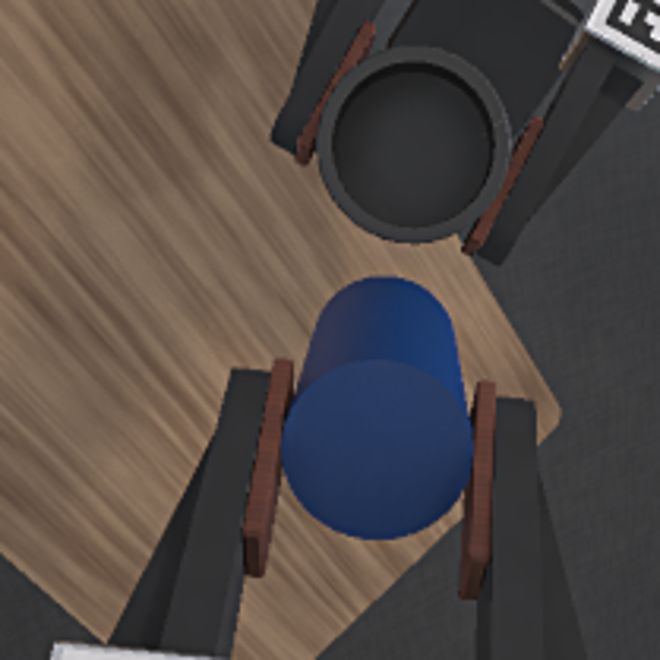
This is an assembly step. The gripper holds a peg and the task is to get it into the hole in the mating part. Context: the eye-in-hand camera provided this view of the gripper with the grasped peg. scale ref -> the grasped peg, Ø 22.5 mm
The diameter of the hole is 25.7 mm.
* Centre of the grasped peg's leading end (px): [384, 346]
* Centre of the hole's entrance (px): [413, 145]
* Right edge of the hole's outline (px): [495, 145]
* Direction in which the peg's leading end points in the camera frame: [0.00, -0.31, 0.95]
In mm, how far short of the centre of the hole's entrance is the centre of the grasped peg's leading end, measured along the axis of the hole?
Hard to tell when looking along the axis: roughly 0 to 18 mm. A side view would help.
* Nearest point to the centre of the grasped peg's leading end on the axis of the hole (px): [413, 143]
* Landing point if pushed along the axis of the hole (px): [384, 343]
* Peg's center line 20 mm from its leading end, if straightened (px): [382, 359]
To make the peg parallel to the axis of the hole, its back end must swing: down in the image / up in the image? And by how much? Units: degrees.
10 degrees up
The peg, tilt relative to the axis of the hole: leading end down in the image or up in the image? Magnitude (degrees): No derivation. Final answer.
10 degrees up
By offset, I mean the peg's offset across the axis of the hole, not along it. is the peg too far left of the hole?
yes
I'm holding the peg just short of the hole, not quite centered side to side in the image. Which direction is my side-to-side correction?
Rightward.
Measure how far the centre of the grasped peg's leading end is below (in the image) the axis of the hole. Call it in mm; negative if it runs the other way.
31
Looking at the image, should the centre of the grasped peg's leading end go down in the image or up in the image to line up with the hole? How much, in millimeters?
31 mm up
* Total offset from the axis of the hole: 31 mm
